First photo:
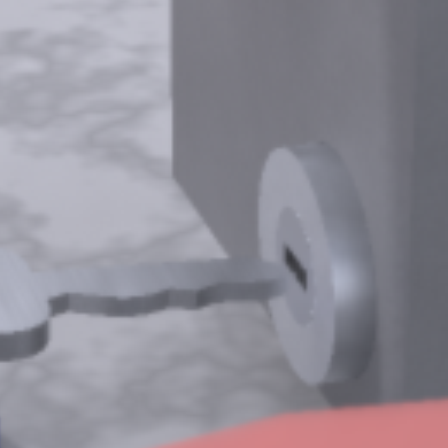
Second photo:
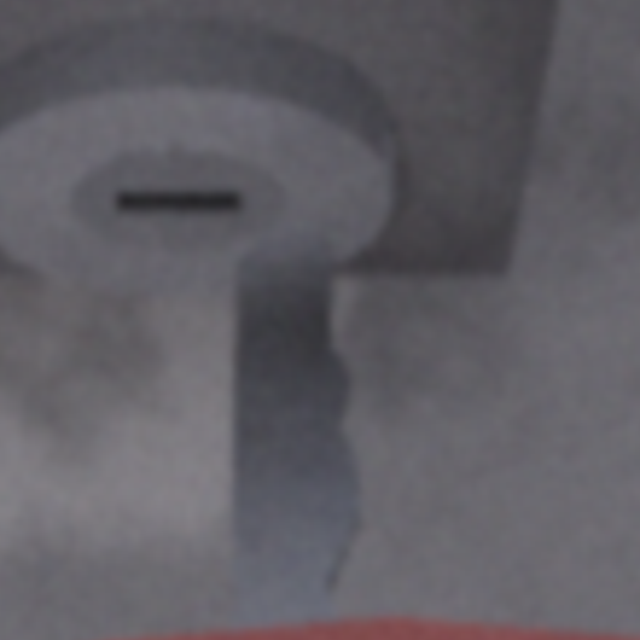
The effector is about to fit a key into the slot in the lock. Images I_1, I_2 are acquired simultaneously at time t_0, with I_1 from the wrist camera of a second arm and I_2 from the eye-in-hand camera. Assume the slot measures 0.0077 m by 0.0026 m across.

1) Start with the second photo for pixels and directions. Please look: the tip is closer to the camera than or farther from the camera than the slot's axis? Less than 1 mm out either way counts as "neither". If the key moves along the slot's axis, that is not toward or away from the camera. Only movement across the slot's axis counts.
closer
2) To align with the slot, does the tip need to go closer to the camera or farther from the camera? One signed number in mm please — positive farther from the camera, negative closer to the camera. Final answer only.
+2.6
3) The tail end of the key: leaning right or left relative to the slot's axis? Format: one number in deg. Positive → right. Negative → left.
0
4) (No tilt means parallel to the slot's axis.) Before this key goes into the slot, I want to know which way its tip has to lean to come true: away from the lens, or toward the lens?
Toward the lens
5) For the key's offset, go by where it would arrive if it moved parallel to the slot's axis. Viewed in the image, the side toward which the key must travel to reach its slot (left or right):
Left
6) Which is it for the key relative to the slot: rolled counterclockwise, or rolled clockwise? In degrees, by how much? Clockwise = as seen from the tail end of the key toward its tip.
0°
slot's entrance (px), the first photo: [295, 266]
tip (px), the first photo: [285, 279]
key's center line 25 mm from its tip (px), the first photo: [58, 296]
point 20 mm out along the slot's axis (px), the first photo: [119, 292]
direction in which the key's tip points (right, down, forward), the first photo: [0.93, -0.08, 0.36]
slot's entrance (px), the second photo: [178, 200]
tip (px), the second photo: [296, 231]
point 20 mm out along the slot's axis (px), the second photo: [175, 499]
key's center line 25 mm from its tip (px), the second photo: [299, 608]
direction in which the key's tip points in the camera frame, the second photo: [0.00, -0.90, 0.44]
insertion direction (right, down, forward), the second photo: [0.00, -0.93, 0.37]
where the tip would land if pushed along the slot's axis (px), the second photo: [295, 179]
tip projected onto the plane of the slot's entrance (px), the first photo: [316, 274]
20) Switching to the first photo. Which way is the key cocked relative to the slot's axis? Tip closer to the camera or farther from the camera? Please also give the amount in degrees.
farther, 2°
